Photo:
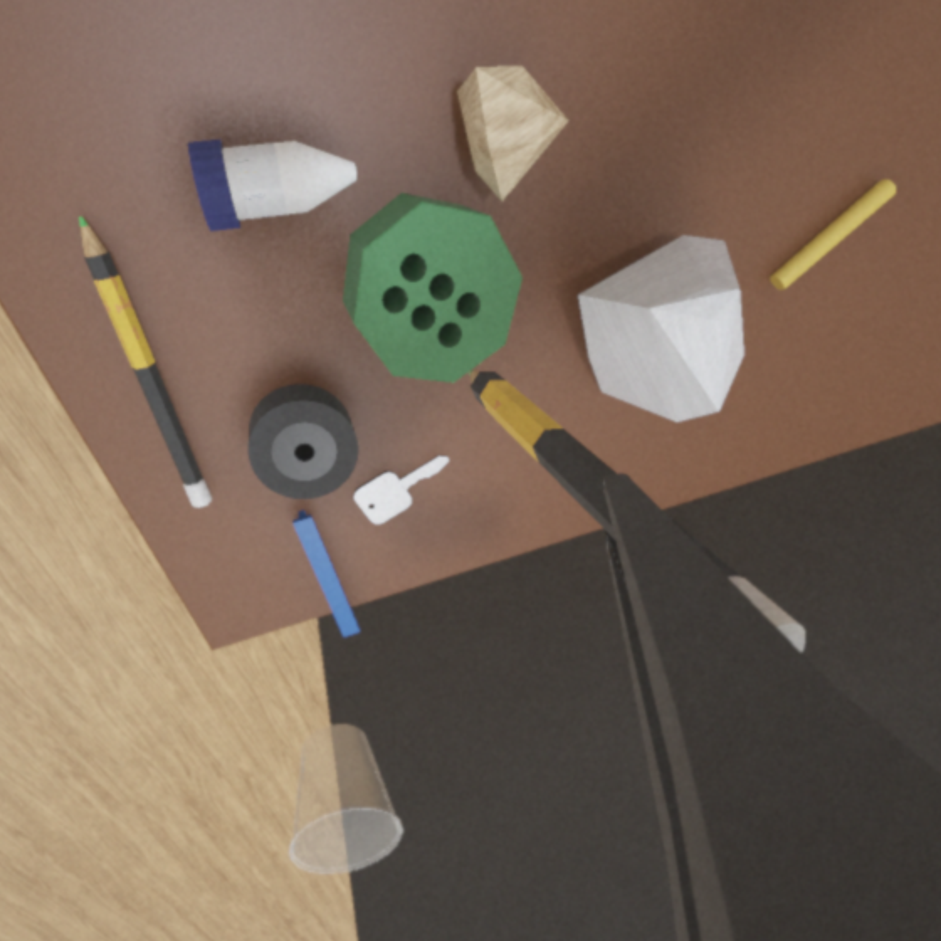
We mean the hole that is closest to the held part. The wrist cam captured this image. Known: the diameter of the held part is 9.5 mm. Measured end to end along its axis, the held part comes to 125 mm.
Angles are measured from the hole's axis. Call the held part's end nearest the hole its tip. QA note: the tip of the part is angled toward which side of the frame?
Left
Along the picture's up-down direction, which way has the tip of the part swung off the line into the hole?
Downward
